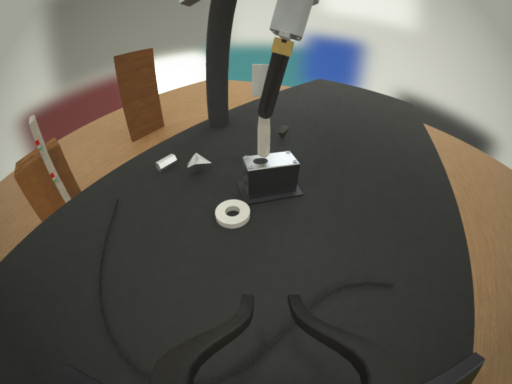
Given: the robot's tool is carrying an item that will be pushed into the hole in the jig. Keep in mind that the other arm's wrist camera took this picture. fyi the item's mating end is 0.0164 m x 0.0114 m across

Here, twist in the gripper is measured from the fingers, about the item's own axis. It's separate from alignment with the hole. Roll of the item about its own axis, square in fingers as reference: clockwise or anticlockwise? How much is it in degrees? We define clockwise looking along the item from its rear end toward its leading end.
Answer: Can't tell exactly from this view: somewhere between 12° clockwise and 25° anticlockwise. A closer look or another angle would help.
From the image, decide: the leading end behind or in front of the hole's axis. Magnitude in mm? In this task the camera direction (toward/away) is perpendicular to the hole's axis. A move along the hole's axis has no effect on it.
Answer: Can't tell exactly from this view: probably between 2.0 mm behind and 14.0 mm behind. A closer look or another angle would help.
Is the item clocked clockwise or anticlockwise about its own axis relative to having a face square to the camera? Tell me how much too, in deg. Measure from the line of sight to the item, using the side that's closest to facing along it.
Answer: Hard to tell from this view: probably between 38° clockwise and 1° clockwise. A closer look or another angle would help.
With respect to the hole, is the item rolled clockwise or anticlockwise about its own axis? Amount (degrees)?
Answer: Unclear from this view: somewhere between 44° clockwise and 6° clockwise. I'd look again from closer, or from another side.
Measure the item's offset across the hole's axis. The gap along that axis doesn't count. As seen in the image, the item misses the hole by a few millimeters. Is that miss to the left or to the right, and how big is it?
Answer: To the right, 3.8 mm
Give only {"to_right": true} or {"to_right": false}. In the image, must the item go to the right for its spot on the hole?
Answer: {"to_right": false}
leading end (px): (263, 156)
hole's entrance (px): (260, 160)
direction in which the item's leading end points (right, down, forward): [-0.01, 0.79, 0.62]
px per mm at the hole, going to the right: 0.7
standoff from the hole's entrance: 4.9 mm
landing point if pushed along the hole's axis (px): (263, 159)
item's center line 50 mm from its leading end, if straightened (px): (264, 121)
